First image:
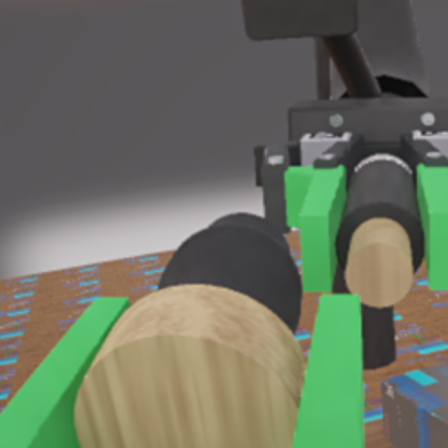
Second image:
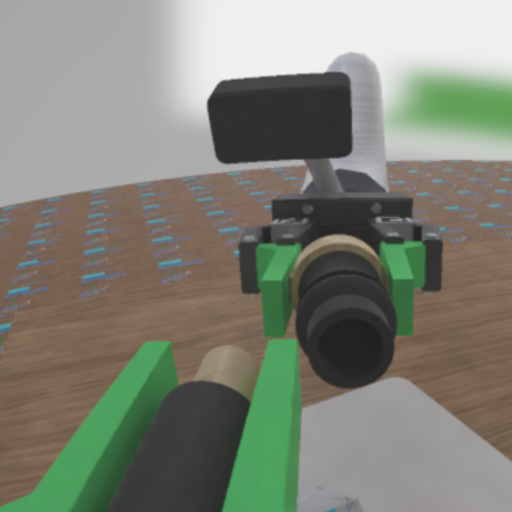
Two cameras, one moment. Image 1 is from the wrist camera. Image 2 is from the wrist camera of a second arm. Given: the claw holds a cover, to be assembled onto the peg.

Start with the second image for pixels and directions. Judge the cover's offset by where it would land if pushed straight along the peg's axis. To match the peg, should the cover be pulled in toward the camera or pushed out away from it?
Pushed out
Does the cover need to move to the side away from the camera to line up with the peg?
Yes
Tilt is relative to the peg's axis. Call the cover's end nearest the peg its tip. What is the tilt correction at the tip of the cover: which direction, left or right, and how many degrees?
Left, 2.3°
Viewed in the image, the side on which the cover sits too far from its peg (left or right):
Right
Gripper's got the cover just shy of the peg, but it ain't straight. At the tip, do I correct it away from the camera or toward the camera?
Away
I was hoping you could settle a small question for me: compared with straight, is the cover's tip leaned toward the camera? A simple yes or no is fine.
Yes
